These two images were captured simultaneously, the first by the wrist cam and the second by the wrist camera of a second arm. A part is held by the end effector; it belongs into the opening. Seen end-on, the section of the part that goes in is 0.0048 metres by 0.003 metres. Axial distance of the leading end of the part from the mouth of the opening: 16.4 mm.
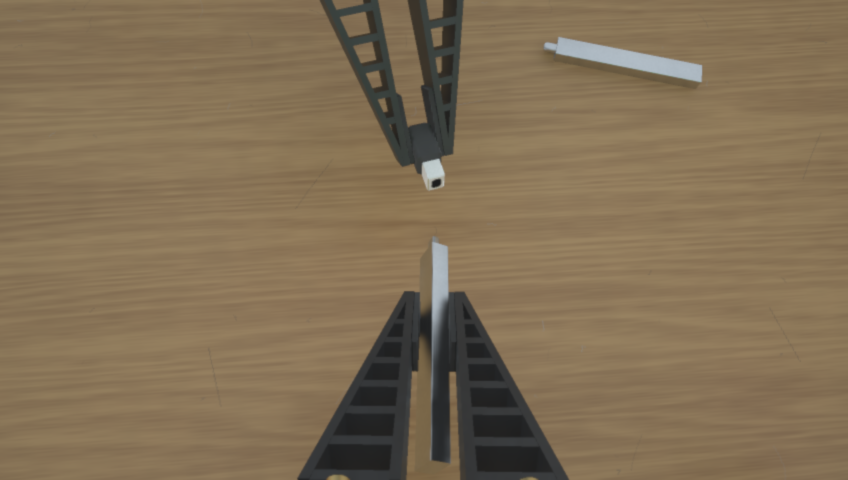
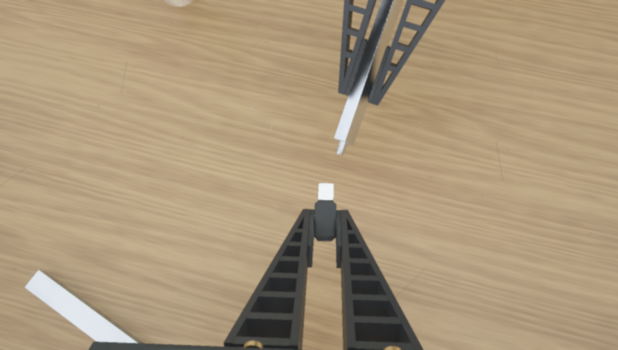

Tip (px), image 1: (433, 239)
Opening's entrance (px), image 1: (436, 183)
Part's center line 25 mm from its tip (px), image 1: (433, 299)
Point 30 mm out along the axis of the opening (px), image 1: (463, 257)
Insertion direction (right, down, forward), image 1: [-0.29, -0.86, 0.43]
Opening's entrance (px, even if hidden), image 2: (326, 185)
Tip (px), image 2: (339, 154)
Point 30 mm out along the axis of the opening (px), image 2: (328, 119)
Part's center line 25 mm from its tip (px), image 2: (357, 103)
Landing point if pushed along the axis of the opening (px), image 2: (338, 189)
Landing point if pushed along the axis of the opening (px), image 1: (420, 200)
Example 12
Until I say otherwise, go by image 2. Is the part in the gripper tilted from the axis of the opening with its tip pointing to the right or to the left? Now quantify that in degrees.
17° left
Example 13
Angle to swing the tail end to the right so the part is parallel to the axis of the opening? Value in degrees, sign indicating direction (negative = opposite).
-17
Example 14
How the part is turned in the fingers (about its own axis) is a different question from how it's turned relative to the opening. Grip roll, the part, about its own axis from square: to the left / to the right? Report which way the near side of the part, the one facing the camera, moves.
Left
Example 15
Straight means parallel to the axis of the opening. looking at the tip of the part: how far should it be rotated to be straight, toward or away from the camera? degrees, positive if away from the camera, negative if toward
-13°
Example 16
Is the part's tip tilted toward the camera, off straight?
No.
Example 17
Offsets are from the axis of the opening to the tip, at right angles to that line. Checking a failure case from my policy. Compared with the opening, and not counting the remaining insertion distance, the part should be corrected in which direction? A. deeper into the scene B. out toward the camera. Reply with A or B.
B
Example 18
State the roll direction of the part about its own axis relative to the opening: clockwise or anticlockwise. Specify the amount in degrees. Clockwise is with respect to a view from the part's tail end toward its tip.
Unclear from this view: probably between 41° clockwise and 10° clockwise. I'd look again from closer, or from another side.
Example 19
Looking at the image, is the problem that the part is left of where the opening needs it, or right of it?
It's right of it.
